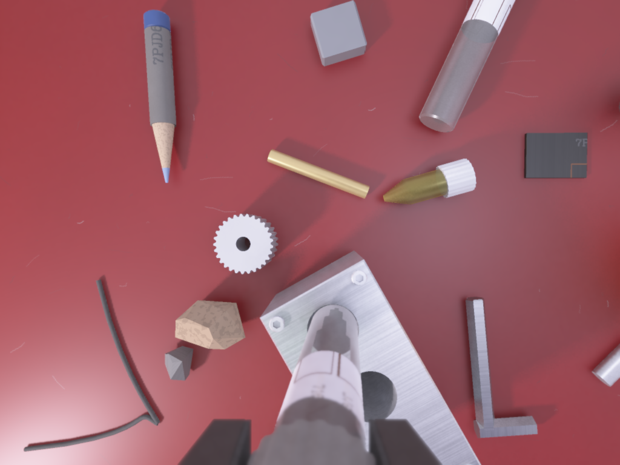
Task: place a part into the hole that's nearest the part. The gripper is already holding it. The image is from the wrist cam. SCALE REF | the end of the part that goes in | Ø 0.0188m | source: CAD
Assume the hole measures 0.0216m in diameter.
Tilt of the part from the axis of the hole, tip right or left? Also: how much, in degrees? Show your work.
Tip at (334, 327)
50 mm back along its center line: (326, 381)
If it were straight, that would be at (338, 375)
The difference has a component of 12.1 px left
At about 3.64 px/mm, that's 12.1 / 3.64 = 3.3 mm
Its rear end leans asin(3.3 / 50) = 4° that way, so its tip points right
=> 4° right
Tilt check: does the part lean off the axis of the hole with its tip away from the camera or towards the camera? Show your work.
Tip at (334, 327)
50 mm back along its center line: (326, 381)
If it were straight, that would be at (338, 375)
The difference has a component of 5.4 px away from the camera
At about 3.62 px/mm, that's 5.4 / 3.62 = 1.5 mm
Its rear end leans asin(1.5 / 50) = 2° that way, so its tip points towards the camera
=> towards
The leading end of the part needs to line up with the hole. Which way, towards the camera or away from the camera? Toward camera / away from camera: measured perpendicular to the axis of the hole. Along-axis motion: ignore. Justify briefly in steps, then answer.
Tip at (334, 327), hole at (332, 330)
Gap along the axis ≈ 4.1 mm
Pushed straight in, it lands at (333, 324)
Its miss has a component of 5.7 px towards the camera
Scale that way ≈ 2.4 px/mm
Offset = 5.7 / 2.4 = 2.4 mm
=> away
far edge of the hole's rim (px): (335, 355)
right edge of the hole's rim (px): (359, 328)
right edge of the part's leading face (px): (354, 325)
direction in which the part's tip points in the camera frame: [0.10, -0.06, 0.99]
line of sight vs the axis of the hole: 16°
